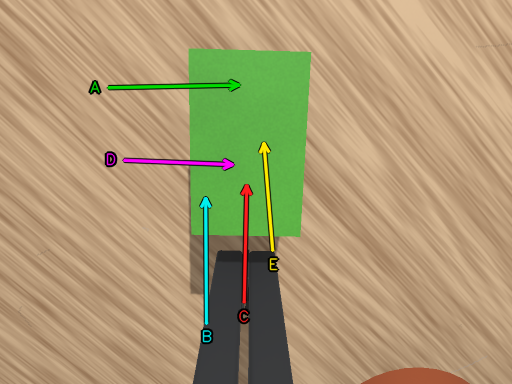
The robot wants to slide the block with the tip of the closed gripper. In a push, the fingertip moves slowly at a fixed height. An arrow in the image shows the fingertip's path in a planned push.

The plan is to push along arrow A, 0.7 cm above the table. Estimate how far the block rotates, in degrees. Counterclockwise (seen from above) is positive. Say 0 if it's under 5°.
-34
